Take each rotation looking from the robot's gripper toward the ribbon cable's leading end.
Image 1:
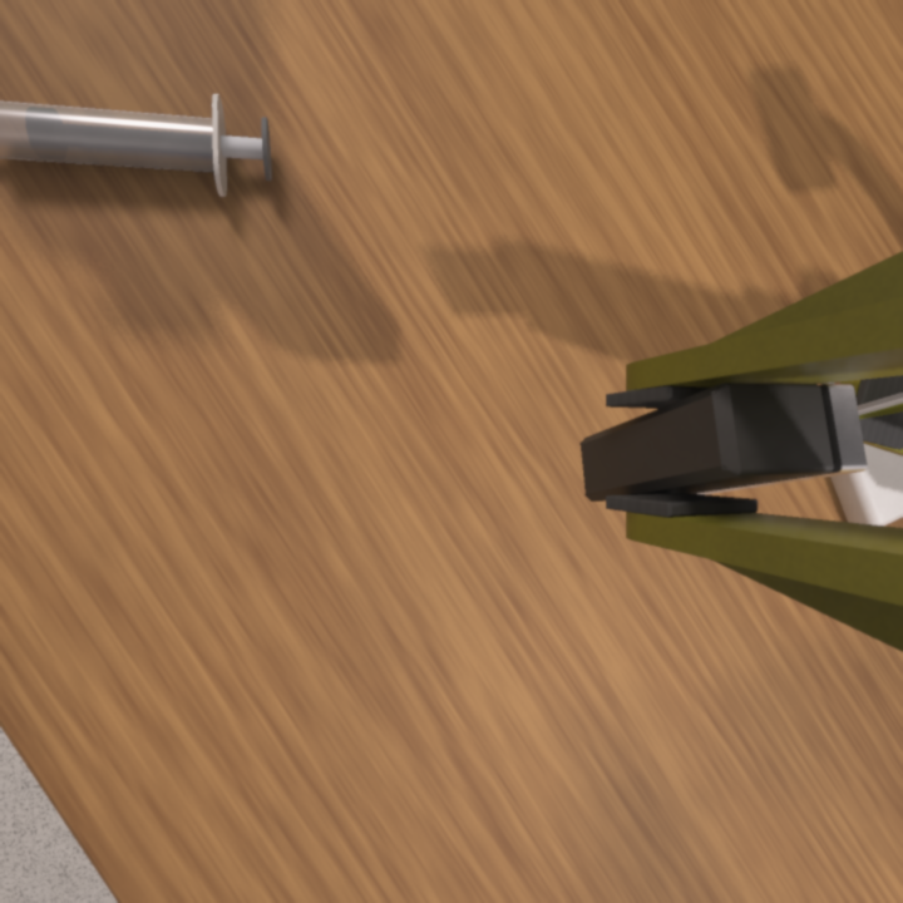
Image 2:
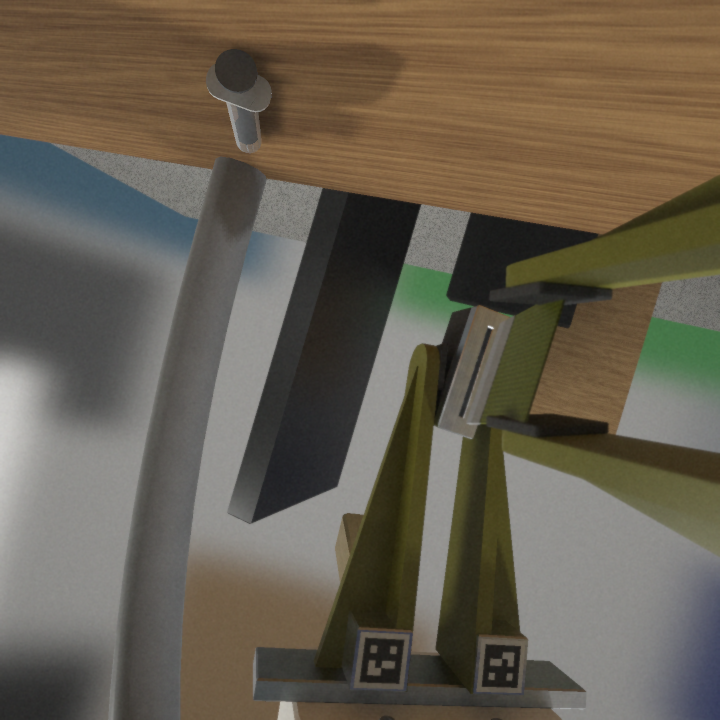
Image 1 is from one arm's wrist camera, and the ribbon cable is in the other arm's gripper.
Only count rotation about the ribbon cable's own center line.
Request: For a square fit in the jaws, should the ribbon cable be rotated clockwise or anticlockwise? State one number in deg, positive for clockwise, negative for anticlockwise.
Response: -21

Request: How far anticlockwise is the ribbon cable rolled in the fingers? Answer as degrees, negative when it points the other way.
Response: -21
